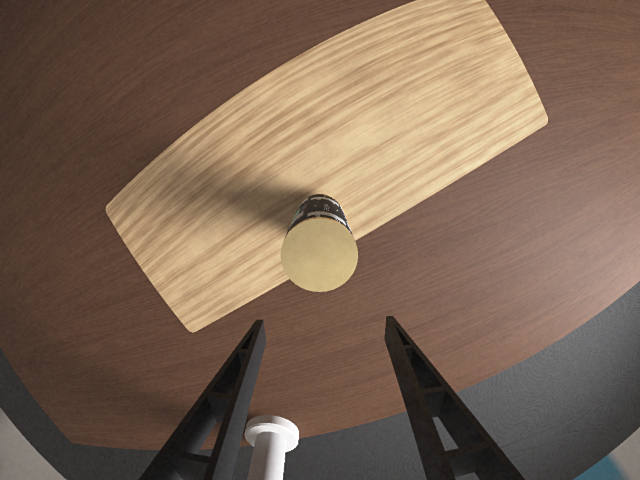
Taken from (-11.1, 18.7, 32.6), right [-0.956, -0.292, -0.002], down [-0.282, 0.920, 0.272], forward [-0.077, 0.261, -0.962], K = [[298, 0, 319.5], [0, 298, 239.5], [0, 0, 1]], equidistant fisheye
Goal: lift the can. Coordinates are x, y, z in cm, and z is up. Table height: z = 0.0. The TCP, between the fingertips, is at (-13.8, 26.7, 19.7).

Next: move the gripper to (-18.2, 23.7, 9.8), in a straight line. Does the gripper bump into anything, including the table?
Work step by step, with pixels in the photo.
Path of the gripper's tip: (325, 330) to (386, 244)
Height above the table: 19.7 cm to 9.8 cm
After 7.2 cm, a finger hits the can at (326, 278).
Answer: Yes

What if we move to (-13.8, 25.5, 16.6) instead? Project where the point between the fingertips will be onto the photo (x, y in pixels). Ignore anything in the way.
(330, 286)

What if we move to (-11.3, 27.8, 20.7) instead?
(270, 345)

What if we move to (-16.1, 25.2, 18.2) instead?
(373, 304)

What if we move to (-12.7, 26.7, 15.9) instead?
(307, 292)

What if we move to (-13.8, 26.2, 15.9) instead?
(326, 290)

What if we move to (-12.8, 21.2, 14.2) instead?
(336, 204)

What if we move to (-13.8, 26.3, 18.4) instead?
(326, 312)

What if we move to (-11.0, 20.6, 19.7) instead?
(306, 200)
